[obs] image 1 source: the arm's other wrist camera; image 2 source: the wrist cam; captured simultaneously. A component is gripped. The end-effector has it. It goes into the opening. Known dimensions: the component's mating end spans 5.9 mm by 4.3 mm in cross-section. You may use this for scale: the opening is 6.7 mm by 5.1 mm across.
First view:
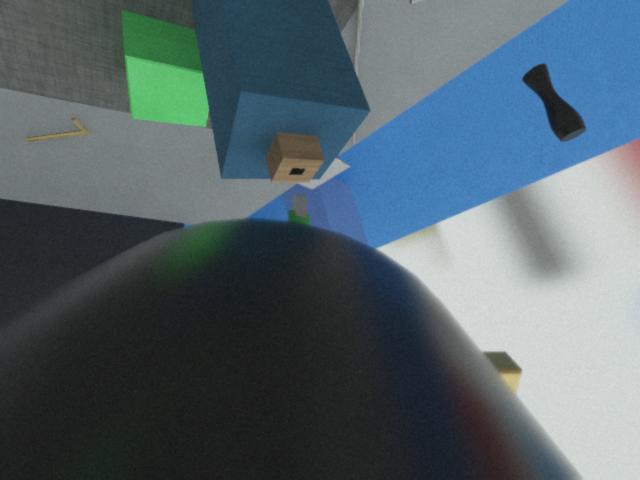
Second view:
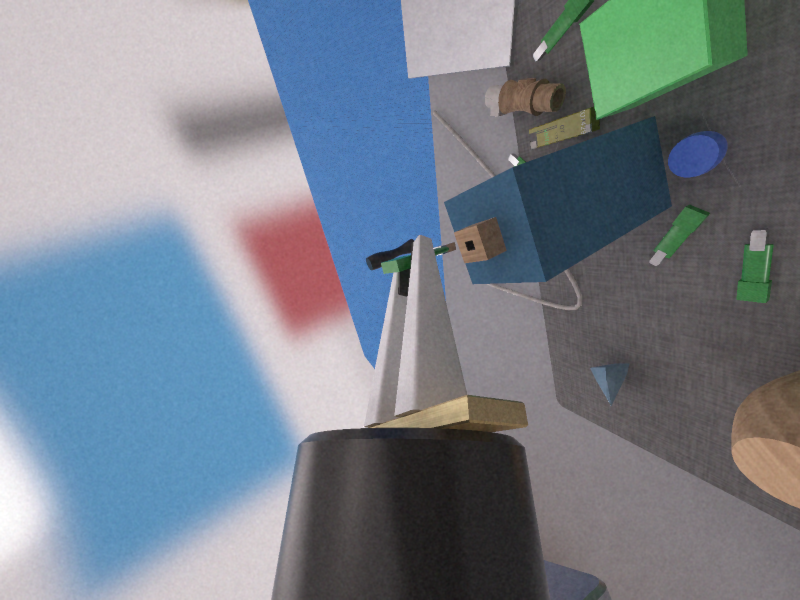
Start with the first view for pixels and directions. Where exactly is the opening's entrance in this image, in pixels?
(297, 171)
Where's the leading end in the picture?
(299, 195)
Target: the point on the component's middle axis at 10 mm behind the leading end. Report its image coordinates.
(299, 214)
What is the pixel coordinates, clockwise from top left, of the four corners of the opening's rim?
(292, 168), (305, 168), (301, 174), (289, 174)
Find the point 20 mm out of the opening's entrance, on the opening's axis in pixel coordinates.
(307, 207)
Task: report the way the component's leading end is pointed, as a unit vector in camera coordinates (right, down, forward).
[0.00, -0.95, 0.32]
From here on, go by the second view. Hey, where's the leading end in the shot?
(452, 246)
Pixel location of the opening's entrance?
(470, 245)
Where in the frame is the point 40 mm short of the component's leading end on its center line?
(397, 264)
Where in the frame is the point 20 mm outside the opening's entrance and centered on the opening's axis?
(442, 258)
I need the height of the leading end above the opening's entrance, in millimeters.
11.2 mm
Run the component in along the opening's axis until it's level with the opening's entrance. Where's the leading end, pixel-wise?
(467, 239)
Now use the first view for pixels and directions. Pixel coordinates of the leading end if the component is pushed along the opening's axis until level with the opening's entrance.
(294, 176)
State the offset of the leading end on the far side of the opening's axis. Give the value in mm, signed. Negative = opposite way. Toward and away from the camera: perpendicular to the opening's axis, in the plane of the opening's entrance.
3.4
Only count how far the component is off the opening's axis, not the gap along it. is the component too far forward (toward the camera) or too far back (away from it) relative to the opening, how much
too far back, 3.4 mm
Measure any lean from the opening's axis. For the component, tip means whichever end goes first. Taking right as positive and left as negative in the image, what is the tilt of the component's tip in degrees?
14.5°
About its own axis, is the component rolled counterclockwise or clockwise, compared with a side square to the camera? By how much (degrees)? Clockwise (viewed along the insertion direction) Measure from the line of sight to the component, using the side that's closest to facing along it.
Unclear from this view: somewhere between 49.0° clockwise and 12.0° clockwise. I'd look again from closer, or from another side.
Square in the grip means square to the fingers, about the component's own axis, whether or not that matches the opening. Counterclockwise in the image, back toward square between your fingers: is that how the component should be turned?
Yes
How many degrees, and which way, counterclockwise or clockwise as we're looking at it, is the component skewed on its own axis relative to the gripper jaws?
28.2 degrees clockwise
